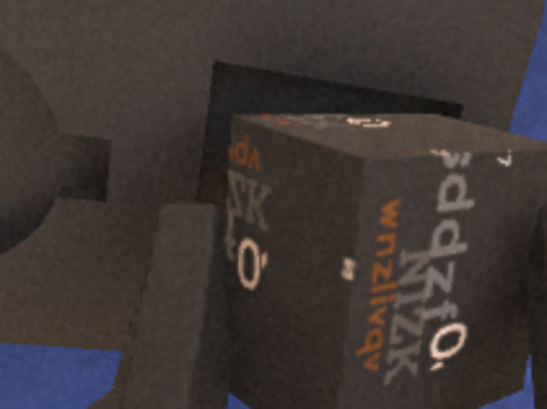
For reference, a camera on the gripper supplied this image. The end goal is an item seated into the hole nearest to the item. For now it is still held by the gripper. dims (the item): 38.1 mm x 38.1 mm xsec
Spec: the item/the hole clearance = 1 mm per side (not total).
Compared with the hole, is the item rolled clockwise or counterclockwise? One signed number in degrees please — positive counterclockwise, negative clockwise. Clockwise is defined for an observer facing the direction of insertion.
2
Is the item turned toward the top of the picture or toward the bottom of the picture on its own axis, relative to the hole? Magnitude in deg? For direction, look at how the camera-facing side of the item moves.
Down, 2 degrees
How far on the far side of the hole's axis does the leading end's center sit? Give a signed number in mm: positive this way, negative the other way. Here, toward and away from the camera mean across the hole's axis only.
1
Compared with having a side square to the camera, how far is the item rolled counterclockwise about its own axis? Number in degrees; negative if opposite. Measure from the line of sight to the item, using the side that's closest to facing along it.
25
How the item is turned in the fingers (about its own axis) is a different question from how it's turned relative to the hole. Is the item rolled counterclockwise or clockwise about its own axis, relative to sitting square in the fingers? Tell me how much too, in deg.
Clockwise, 10 degrees
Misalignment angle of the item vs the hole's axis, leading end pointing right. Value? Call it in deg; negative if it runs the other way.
-32
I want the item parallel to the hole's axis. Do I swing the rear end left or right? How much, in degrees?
Left, 32 degrees
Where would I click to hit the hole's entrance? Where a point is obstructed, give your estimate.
[321, 199]
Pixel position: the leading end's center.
[331, 239]
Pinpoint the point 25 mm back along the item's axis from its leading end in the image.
[453, 293]
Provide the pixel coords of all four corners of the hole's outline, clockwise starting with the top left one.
[213, 60], [464, 104], [407, 312], [184, 291]
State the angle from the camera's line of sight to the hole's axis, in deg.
25 degrees
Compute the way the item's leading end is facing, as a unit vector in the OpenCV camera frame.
[-0.69, -0.29, 0.66]
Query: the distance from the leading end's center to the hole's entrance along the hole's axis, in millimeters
14 mm
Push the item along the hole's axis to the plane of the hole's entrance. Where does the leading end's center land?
[321, 202]
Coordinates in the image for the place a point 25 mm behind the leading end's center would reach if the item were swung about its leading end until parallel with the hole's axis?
[356, 329]
